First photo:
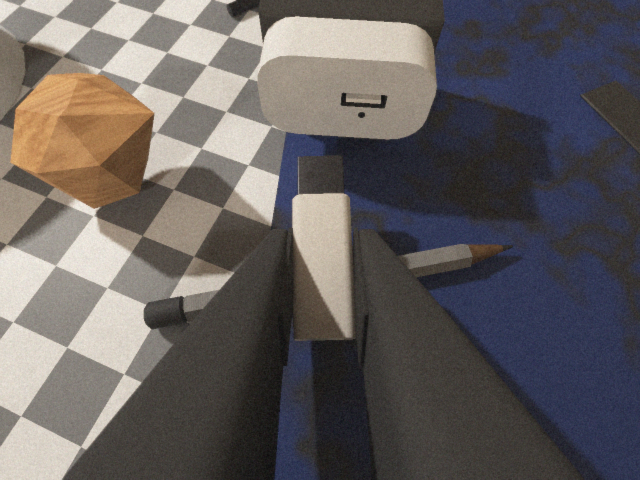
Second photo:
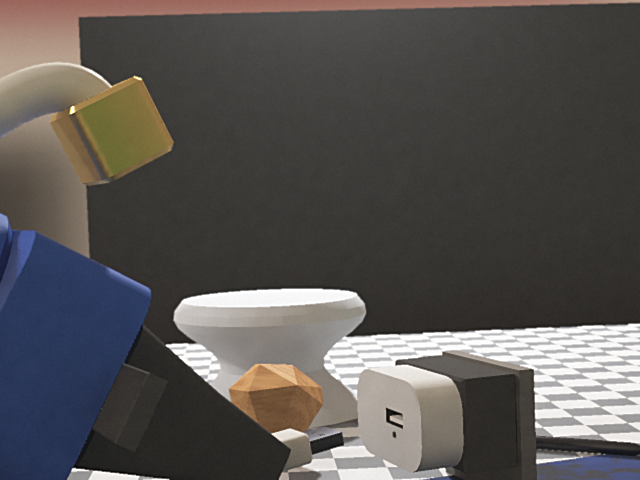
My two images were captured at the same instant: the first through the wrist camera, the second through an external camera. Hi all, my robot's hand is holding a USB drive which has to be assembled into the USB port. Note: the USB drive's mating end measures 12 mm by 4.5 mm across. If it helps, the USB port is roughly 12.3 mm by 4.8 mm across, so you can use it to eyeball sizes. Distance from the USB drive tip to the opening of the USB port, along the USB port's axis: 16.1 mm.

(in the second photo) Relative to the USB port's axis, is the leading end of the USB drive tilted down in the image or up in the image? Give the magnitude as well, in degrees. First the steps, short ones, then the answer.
Leading end at (334, 435)
10 mm back along its center line: (307, 443)
If it were straight, that would be at (305, 439)
The difference has a component of 4.6 px down in the image
At about 3.21 px/mm, that's 4.6 / 3.21 = 1.4 mm
Its rear end leans asin(1.4 / 10) = 8° that way, so its leading end points up in the image
So: Up, 8°
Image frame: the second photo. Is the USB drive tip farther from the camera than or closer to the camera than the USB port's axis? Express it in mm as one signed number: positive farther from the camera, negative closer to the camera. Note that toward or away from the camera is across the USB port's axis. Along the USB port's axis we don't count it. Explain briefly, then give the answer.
The second photo: leading end at (334, 435), USB port at (394, 418)
The first photo: leading end at (320, 159), USB port at (363, 100)
Let g be the gap along the axis, d the offset away from the second photo's camera, and s the offset downward in the second photo
s ≈ 3.2 mm
In the second photo it looks 19.6 mm out along the axis: 0.91 g + 0.42 d = 19.6
In the first photo it looks -11.2 mm across the axis (right is positive): -0.99 d + 0.13 s = -11.2
Solving: g = 16.1 mm, d = 11.7 mm
So: +11.7
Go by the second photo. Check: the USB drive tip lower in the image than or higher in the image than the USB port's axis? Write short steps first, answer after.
Leading end at (334, 435), USB port at (394, 418)
Gap along the axis ≈ 16.1 mm
Pushed straight in, it lands at (380, 430)
Its miss has a component of 10.2 px down in the image
Scale that way ≈ 3.17 px/mm
Offset = 10.2 / 3.17 = 3.2 mm
So: Lower
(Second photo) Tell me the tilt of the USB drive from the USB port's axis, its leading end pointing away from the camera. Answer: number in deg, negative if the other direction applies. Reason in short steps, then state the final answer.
Leading end at (334, 435)
10 mm back along its center line: (307, 443)
If it were straight, that would be at (305, 439)
The difference has a component of 0.7 px closer to the camera
At about 1.11 px/mm, that's 0.7 / 1.11 = 0.6 mm
Its rear end leans asin(0.6 / 10) = 3° that way, so its leading end points farther from the camera
So: +3
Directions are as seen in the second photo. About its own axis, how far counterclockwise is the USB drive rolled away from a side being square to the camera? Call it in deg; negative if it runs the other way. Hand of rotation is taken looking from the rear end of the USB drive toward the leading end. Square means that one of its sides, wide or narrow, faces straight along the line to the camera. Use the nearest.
-16
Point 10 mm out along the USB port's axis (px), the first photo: (362, 129)
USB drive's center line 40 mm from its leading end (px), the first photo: (324, 310)
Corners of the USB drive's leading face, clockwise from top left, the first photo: (297, 155), (342, 154), (342, 163), (298, 164)
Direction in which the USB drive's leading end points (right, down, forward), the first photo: [-0.03, -0.95, 0.31]
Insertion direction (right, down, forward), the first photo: [0.07, -0.90, 0.43]
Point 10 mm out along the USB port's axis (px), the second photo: (365, 421)
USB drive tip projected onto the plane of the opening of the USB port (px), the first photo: (324, 113)
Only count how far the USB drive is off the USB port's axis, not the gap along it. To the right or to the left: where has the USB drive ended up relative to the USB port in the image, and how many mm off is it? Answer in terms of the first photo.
To the left, 10.8 mm
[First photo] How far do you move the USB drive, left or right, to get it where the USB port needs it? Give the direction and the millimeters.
10.8 mm right
